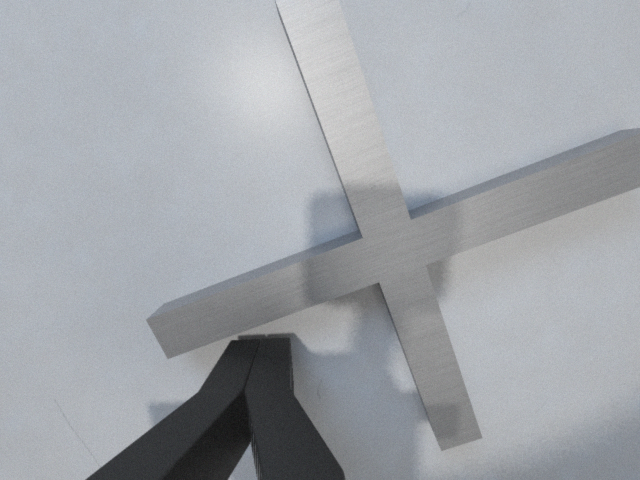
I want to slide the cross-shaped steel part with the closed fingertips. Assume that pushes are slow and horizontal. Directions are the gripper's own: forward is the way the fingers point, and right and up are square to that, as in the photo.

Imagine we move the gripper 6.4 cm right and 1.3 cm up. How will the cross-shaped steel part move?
It slides, and turns counterclockwise by about 20° (seen from above).

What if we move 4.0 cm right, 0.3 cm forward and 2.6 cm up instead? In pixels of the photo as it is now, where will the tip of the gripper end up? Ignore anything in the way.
(378, 280)
